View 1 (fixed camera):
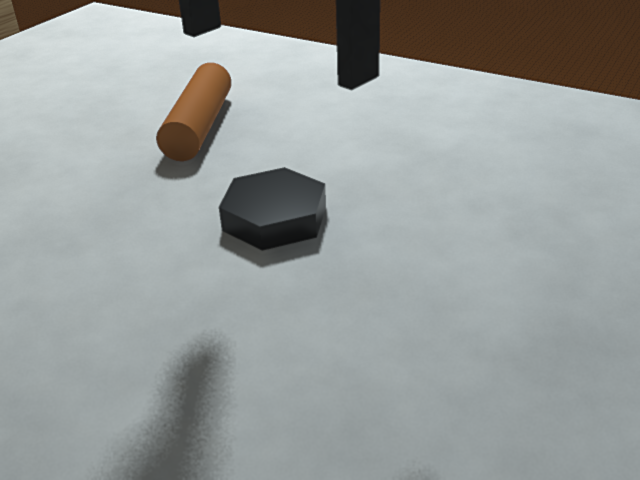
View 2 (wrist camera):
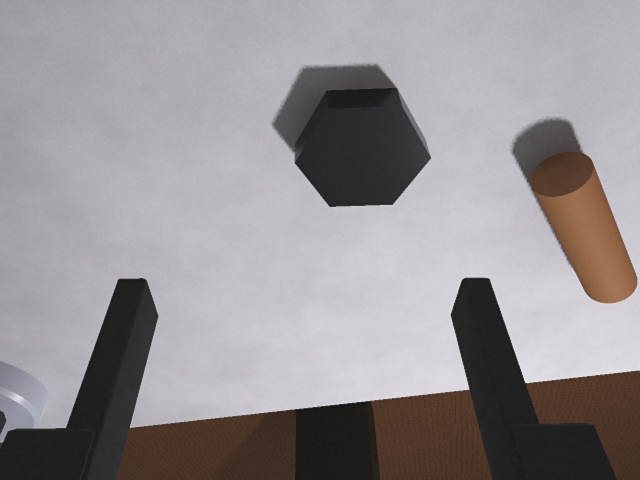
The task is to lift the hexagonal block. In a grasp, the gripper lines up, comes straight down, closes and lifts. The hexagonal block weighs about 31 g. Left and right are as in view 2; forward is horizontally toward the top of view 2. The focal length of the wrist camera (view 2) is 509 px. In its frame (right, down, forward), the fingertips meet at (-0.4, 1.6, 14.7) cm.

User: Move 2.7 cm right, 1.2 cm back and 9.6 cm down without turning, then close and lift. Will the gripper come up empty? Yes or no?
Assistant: No
